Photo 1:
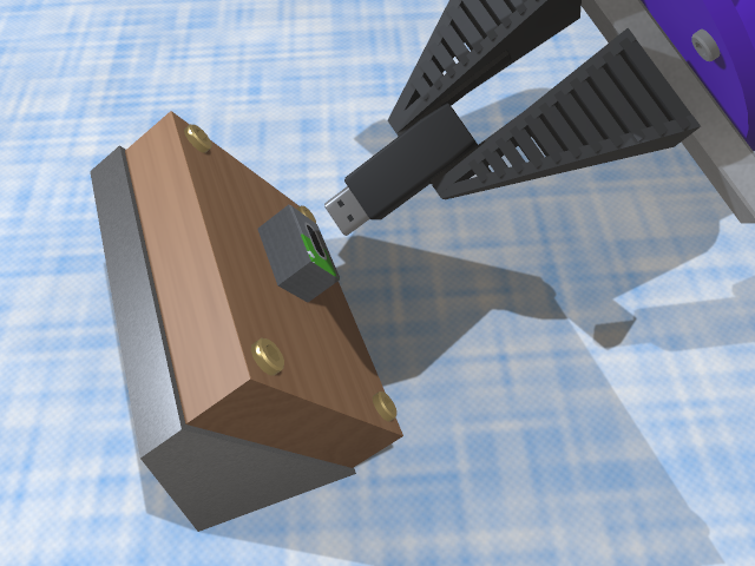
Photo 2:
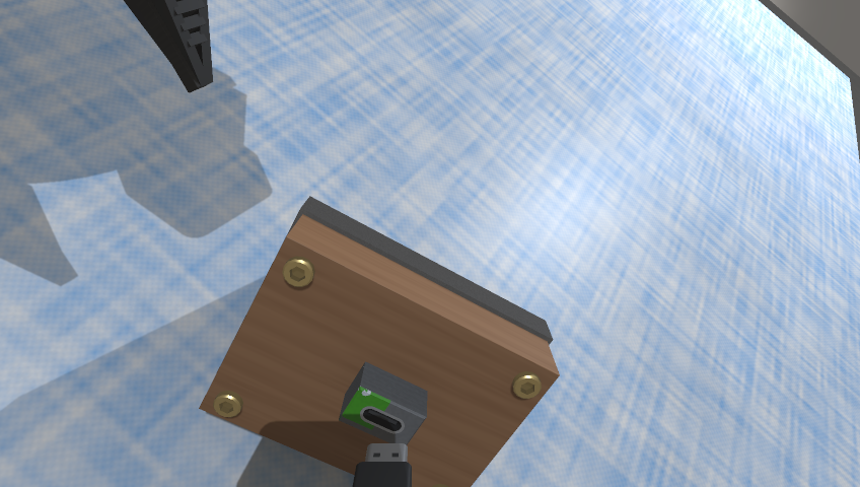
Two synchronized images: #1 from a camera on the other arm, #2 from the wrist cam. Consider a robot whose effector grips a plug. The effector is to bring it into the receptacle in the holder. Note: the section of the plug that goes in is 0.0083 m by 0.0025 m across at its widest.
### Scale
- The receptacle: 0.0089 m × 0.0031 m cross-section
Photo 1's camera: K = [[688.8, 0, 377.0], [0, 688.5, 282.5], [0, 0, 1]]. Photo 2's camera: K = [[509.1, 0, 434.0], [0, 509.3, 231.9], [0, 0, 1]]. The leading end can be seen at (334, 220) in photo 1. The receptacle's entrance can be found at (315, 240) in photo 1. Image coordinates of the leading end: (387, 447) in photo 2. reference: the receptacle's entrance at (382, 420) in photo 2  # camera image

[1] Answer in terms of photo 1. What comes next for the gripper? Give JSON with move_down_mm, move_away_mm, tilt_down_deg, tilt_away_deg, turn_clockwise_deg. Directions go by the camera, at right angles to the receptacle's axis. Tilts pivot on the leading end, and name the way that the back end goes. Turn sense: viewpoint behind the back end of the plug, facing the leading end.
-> {"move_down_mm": 1.0, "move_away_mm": -2.6, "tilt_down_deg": 0, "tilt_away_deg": 0, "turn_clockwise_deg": 30}
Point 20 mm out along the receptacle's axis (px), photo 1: (392, 183)
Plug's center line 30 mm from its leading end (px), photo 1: (452, 131)
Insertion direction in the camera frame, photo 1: [-0.79, 0.56, 0.26]
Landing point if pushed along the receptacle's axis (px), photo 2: (389, 428)
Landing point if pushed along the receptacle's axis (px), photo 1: (315, 234)
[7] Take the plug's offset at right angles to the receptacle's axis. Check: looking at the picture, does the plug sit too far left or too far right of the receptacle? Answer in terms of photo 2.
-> Too far right
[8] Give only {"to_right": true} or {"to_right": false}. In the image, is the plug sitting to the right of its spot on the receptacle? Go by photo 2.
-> {"to_right": true}
